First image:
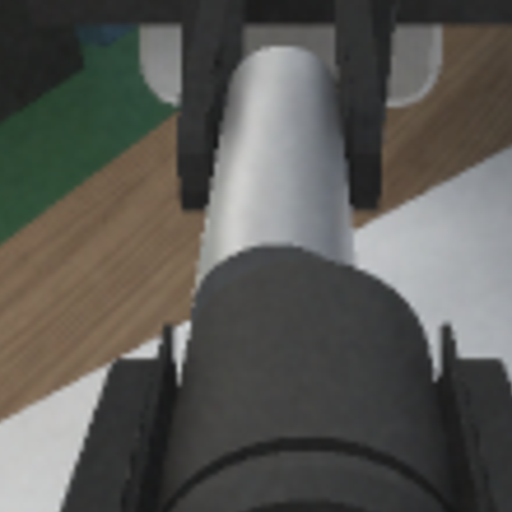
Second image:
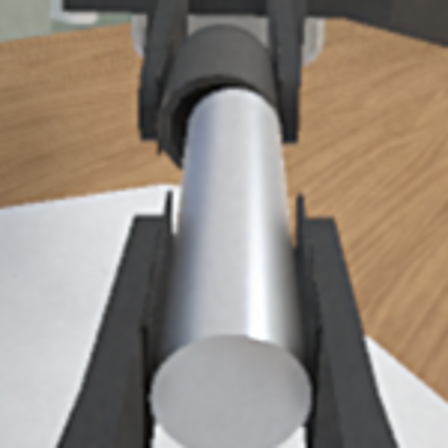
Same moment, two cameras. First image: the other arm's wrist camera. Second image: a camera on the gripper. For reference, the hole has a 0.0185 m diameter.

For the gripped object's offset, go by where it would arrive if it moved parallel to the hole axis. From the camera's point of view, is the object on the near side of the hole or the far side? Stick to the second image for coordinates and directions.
The near side.
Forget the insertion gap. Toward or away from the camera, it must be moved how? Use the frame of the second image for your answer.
Away from the camera
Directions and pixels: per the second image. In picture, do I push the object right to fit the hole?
No
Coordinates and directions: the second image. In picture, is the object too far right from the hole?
Yes
